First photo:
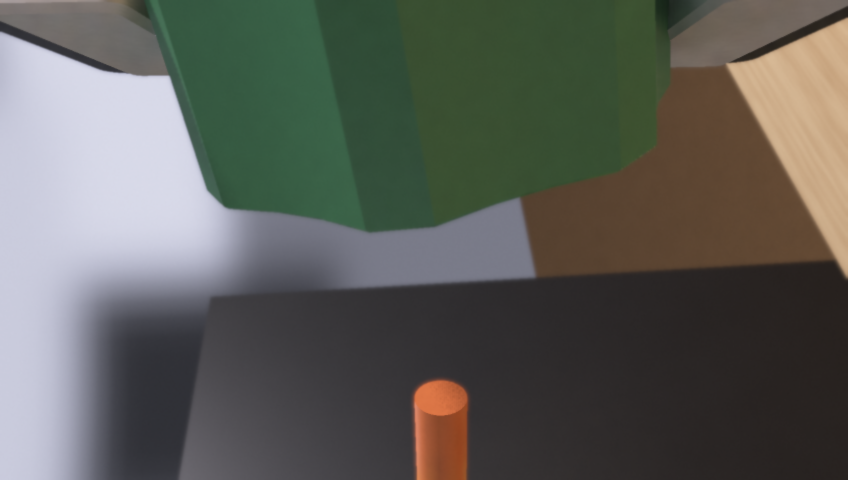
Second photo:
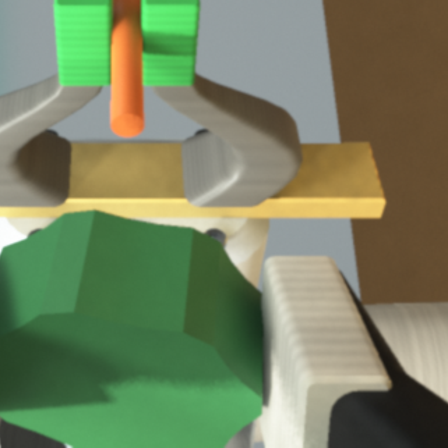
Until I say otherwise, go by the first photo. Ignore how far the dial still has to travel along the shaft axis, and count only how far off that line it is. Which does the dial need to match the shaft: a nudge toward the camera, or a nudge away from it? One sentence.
It needs a nudge away from the camera.
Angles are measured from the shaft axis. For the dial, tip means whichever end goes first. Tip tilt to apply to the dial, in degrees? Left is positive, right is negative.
+8°
